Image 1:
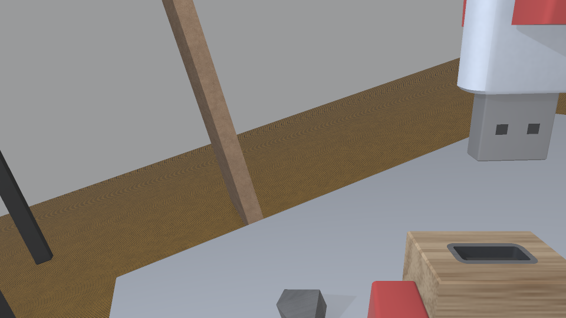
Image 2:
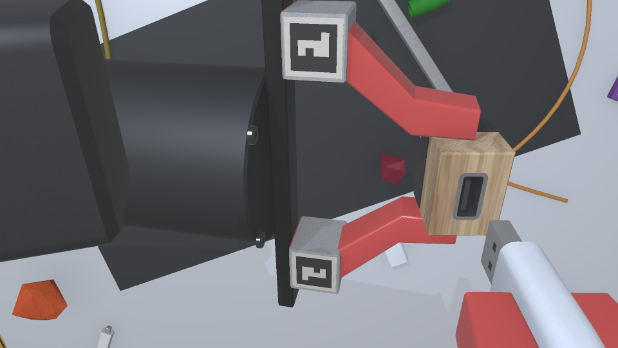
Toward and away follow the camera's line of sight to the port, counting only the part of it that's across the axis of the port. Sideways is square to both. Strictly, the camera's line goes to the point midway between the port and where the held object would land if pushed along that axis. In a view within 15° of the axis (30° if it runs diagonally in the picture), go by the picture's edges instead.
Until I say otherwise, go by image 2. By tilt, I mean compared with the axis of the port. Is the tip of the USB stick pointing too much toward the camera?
No
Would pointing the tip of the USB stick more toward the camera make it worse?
No
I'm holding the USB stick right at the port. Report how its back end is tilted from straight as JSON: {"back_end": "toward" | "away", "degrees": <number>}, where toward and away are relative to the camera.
{"back_end": "toward", "degrees": 2}
